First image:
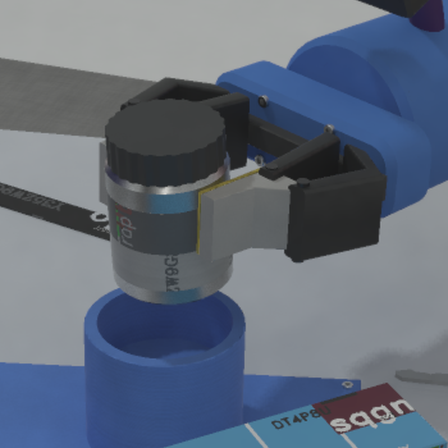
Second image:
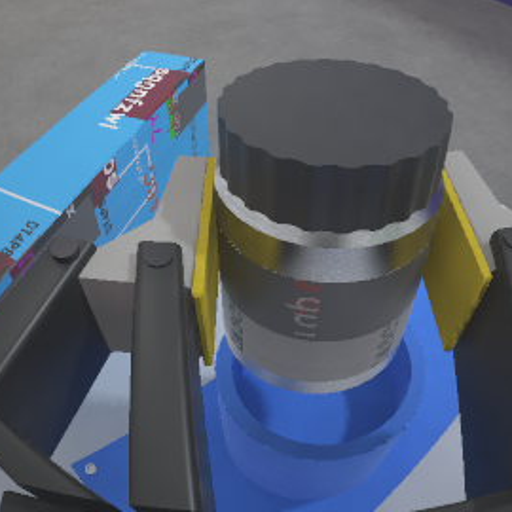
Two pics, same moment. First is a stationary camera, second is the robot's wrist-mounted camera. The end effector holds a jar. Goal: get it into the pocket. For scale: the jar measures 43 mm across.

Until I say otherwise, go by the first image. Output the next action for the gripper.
Tilt the jar's top 3° to the right and 3° further from the camera, pivoting on its lower end. Move the jar 3.0 mm to the left and 3.3 mm further from the camera. Then push it straight in.
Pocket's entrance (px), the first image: (165, 320)
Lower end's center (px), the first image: (173, 274)
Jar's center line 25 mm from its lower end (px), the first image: (170, 215)
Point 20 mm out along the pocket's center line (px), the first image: (165, 274)
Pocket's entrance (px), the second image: (322, 363)
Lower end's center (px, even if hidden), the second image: (313, 323)
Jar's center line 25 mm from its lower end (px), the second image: (321, 252)
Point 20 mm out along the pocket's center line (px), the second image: (330, 326)
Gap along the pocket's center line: 22.0 mm
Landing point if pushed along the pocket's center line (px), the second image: (306, 364)
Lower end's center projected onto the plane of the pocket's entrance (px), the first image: (173, 325)
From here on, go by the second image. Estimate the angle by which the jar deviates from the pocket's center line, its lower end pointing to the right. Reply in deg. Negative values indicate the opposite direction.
1
